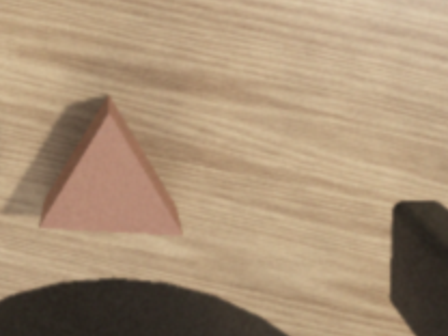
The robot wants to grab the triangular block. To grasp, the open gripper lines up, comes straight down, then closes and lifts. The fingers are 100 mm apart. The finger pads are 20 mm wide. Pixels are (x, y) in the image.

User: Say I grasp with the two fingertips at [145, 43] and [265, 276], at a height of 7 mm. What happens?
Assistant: The fingers miss it, and close on air.
